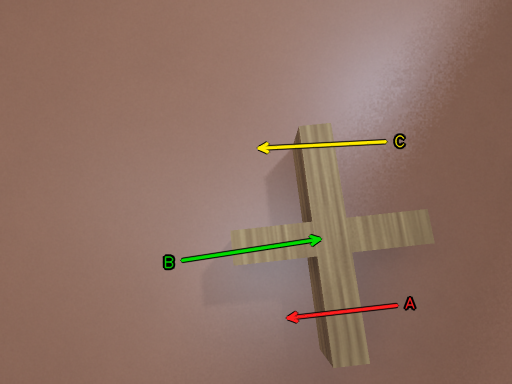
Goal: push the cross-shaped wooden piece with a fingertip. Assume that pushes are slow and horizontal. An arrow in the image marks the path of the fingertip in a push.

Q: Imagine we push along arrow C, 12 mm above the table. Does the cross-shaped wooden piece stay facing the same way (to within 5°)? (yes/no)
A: no
